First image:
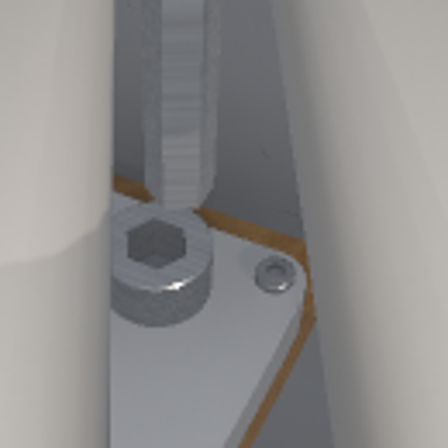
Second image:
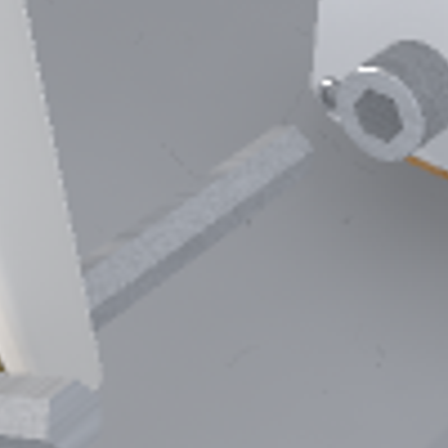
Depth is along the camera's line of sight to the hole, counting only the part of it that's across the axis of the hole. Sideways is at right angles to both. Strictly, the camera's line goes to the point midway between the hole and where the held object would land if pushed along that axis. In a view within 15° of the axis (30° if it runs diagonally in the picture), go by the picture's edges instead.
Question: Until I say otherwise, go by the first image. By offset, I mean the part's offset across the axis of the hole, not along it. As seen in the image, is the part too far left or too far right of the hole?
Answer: Too far right
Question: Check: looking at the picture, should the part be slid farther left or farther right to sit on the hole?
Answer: Farther left
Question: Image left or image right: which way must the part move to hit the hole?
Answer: Image left
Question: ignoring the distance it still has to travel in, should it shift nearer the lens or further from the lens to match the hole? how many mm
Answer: further from the lens, 2.6 mm
